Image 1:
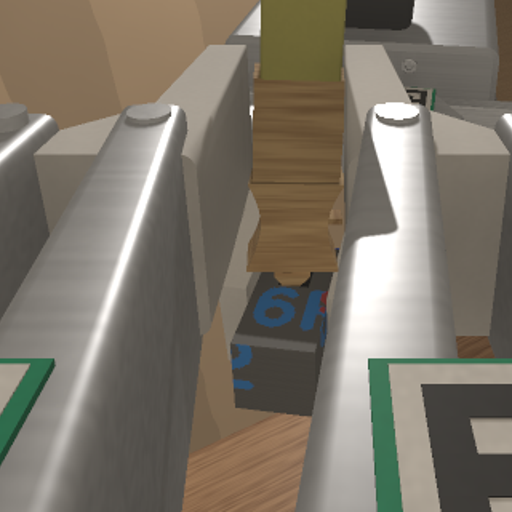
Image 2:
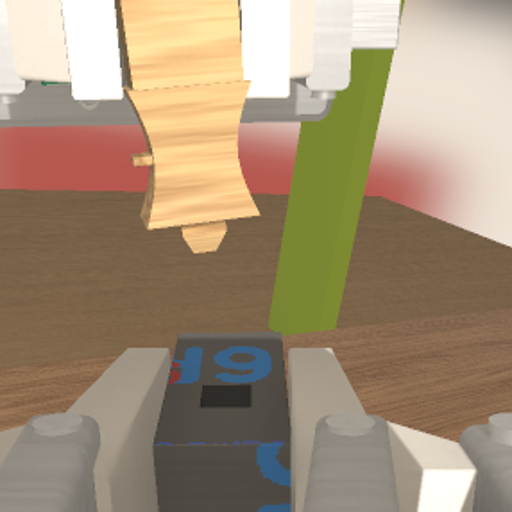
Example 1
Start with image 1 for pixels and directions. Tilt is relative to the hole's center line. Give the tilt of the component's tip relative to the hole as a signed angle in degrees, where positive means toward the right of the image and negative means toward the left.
-4°

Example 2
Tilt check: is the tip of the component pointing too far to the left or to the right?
left

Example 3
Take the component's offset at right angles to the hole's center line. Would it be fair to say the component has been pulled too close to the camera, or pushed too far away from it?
pulled

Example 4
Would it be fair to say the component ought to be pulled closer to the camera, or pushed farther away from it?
pushed

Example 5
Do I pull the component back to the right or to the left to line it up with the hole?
right

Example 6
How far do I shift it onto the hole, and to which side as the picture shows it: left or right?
1.1 mm to the right

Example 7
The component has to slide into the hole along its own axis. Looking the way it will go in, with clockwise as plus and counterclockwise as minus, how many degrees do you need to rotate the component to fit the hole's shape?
+14°
